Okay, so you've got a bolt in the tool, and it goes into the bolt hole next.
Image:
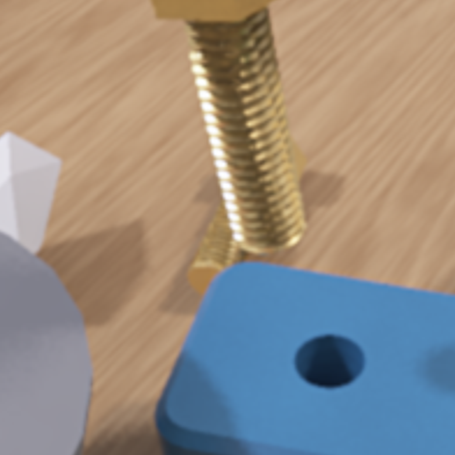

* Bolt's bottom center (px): (269, 232)
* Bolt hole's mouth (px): (329, 361)
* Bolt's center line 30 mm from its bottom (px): (227, 20)
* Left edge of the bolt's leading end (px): (233, 236)
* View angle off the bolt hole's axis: 41°
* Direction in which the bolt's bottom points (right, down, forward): [0.08, 0.71, 0.70]
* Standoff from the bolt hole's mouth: 29.7 mm
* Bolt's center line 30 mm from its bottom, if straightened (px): (255, 29)
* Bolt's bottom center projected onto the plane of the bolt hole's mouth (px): (279, 376)

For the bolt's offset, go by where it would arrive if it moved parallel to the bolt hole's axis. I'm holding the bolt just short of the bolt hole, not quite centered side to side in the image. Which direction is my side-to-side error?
Leftward.

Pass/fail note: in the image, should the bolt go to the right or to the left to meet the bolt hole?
To the right

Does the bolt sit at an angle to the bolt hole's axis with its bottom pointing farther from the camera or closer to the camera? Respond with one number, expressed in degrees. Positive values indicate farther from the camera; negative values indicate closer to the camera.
-5

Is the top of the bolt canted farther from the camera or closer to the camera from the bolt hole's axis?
Farther

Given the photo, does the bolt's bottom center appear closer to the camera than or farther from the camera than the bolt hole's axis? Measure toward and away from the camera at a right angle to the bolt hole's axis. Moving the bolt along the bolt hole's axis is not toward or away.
Closer

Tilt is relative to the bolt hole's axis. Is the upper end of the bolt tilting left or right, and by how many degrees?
Left, 6 degrees
